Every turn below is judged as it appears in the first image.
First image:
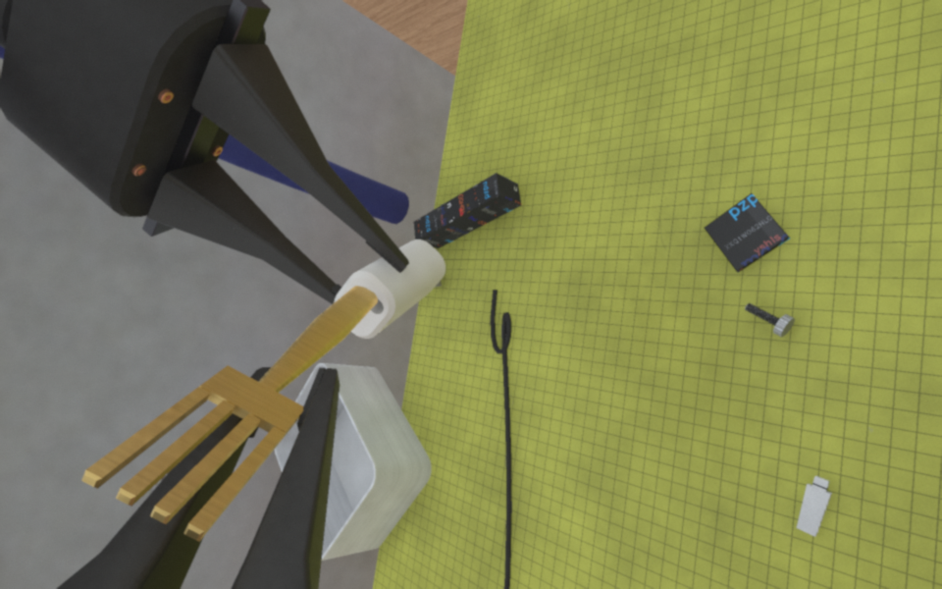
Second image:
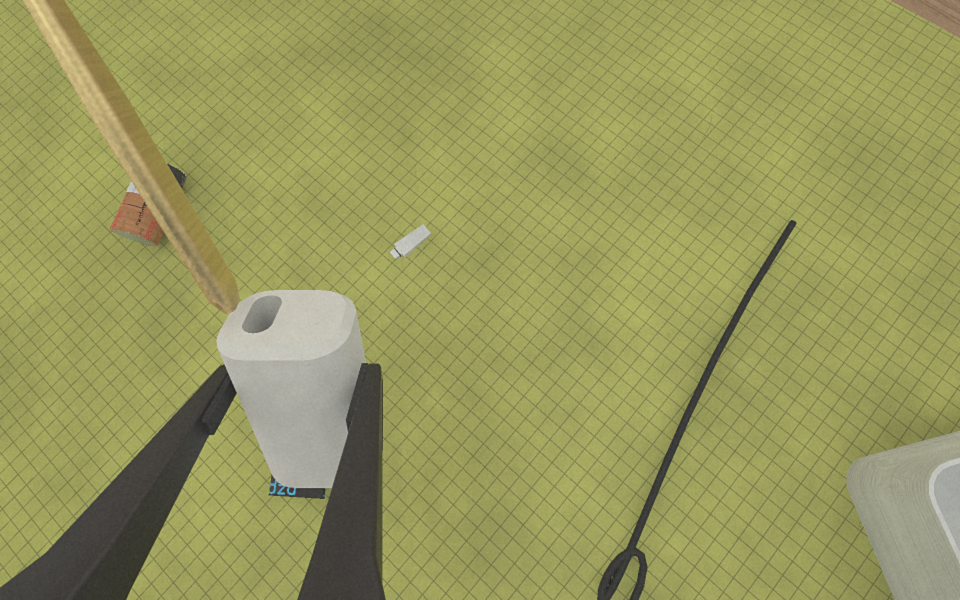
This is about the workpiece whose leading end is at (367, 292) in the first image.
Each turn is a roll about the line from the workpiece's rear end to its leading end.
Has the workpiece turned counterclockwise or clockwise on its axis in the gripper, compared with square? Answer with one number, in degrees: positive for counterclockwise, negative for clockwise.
-29

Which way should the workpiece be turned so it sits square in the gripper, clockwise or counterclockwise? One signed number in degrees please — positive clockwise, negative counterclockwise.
-29
